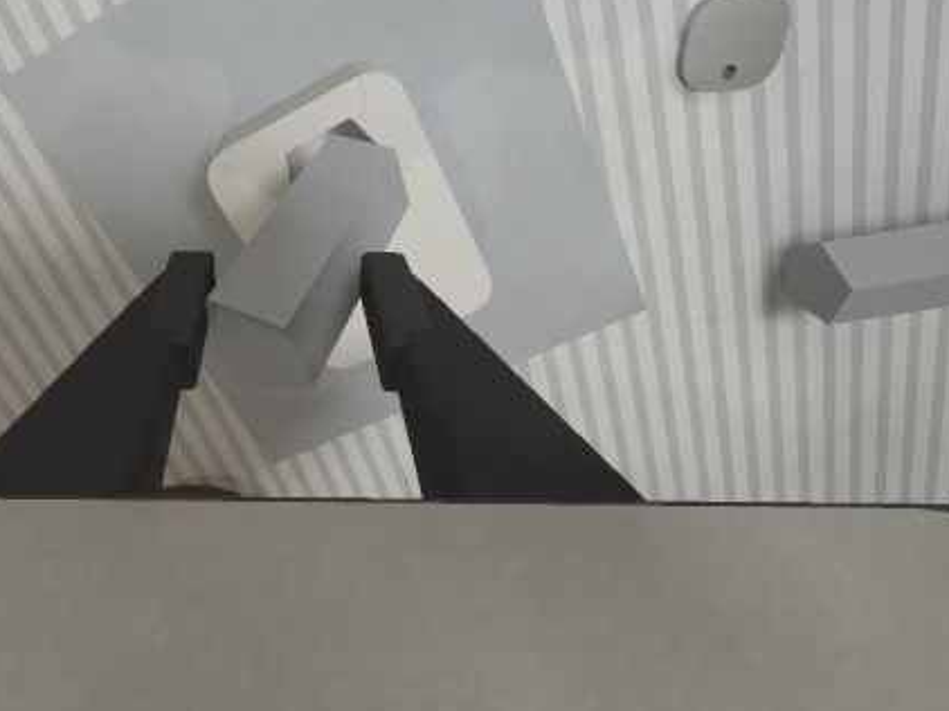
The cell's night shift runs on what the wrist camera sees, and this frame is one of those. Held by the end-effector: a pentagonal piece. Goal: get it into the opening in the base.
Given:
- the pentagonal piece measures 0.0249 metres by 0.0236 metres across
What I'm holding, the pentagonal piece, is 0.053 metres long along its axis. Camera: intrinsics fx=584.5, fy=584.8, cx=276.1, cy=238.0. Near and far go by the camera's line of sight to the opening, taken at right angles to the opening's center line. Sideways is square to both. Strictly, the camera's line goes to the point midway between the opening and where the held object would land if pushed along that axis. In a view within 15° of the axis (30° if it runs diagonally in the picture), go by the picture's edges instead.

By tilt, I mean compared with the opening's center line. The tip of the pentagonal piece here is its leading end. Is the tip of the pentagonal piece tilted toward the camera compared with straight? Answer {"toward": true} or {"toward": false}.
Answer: {"toward": true}
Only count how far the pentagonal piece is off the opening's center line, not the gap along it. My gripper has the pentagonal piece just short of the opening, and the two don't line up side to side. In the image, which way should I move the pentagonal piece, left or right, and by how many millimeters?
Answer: Left, 4.8 mm
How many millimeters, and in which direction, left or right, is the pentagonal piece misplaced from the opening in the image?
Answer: 4.8 mm, right
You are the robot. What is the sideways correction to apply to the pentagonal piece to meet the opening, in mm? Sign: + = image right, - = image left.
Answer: -4.8 mm
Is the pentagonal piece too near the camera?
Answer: Yes
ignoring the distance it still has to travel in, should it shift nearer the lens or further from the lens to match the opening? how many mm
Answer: further from the lens, 1.1 mm
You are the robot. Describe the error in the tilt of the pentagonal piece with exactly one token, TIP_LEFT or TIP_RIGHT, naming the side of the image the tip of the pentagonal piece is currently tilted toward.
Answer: TIP_RIGHT
